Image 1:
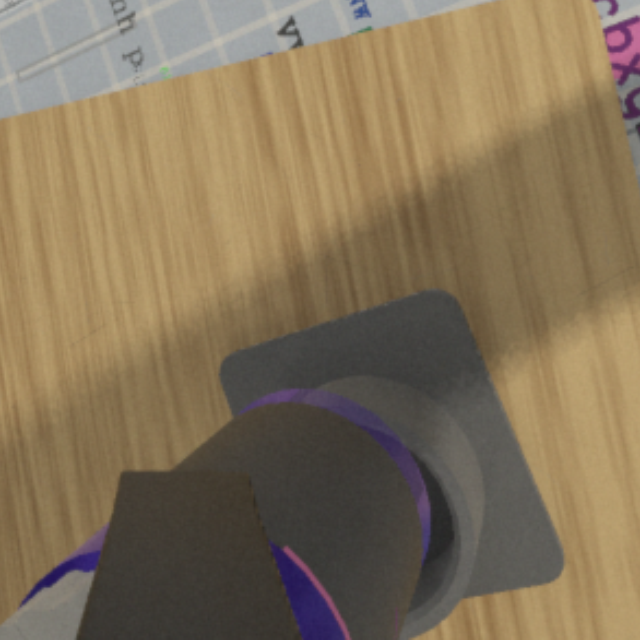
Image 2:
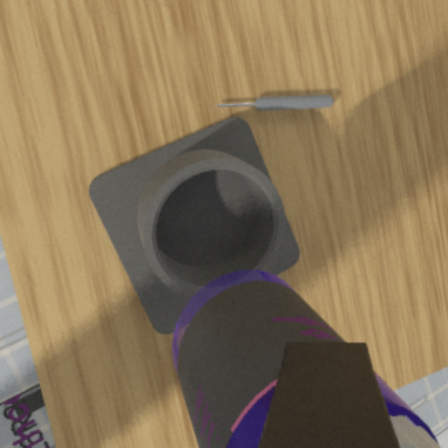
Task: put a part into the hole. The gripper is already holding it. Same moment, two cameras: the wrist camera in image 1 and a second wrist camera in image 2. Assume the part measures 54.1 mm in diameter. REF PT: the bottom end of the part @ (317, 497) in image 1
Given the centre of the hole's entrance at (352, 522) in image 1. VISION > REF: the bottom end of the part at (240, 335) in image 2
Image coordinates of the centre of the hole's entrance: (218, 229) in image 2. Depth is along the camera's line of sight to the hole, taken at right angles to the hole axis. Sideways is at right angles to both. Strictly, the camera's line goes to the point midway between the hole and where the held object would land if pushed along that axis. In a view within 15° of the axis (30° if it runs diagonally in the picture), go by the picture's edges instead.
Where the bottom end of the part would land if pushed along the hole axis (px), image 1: (363, 430)
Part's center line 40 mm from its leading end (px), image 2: (272, 387)
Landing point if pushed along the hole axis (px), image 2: (211, 286)
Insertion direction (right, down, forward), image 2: [-0.37, -0.06, 0.93]
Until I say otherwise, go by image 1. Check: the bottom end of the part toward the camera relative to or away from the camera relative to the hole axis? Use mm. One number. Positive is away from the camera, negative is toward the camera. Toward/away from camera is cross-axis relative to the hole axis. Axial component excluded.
-26
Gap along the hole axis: 55 mm
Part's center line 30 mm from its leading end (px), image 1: (282, 548)
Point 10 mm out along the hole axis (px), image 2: (222, 234)
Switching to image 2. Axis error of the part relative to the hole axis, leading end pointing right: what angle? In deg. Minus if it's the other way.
0
